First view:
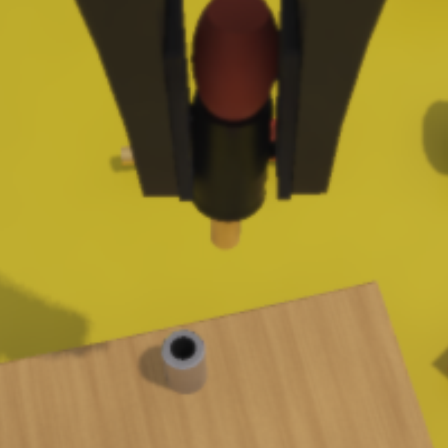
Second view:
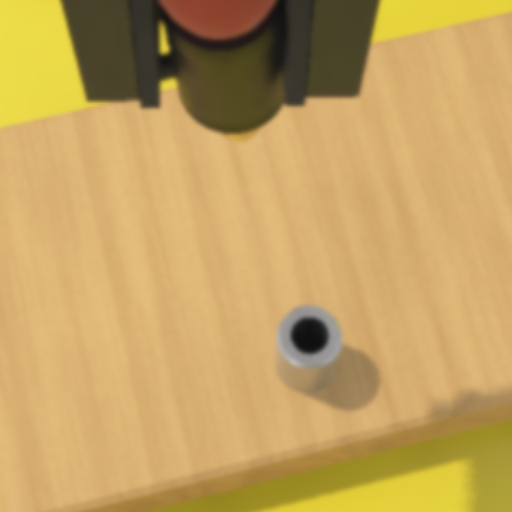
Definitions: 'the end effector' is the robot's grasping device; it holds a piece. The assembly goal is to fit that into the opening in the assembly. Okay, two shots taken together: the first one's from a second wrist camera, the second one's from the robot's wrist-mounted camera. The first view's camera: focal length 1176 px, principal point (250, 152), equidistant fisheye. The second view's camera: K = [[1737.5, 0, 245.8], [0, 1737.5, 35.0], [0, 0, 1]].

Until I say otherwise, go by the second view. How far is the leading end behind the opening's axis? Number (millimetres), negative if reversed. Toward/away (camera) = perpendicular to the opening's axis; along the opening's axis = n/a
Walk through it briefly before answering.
The second view: leading end at (239, 122), opening at (309, 335)
The first view: leading end at (225, 237), opening at (183, 348)
Let g be the gap along the axis, d the offset away from the second view's camera, and s the offset to the right in the second view
s ≈ -8.5 mm
In the second view it looks 17.8 mm out along the axis: 0.27 g + 0.96 d + 0.07 s = 17.8
In the first view it looks 13.8 mm out along the axis: 0.42 g - 0.89 d + 0.19 s = 13.8
Solving: g = 48.4 mm, d = 5.5 mm
=> 5.5
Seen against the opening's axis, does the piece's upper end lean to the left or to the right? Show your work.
Leading end at (239, 122)
20 mm back along its center line: (227, 40)
If it were straight, that would be at (239, 25)
The difference has a component of 10.9 px to the left
At about 12.54 px/mm, that's 10.9 / 12.54 = 0.9 mm
Its upper end leans asin(0.9 / 20) = 3° that way, so its leading end points to the right
=> Left
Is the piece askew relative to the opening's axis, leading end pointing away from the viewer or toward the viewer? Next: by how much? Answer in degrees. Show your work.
If it were straight, the piece would be seen about 23° from end-on
It's seen about 19° from end-on
Its upper end leans 23 - 19 = 4° toward the viewer, so its leading end points away from the viewer
=> Away, 4°
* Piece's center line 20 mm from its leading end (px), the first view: (230, 144)
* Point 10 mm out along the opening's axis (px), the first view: (180, 322)
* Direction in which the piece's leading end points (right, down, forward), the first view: [-0.05, 0.61, 0.79]
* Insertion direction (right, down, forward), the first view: [0.00, 0.56, 0.83]
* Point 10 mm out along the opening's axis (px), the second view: (313, 310)
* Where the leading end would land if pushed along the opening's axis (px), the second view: (238, 284)
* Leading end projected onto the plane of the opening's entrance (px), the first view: (230, 381)
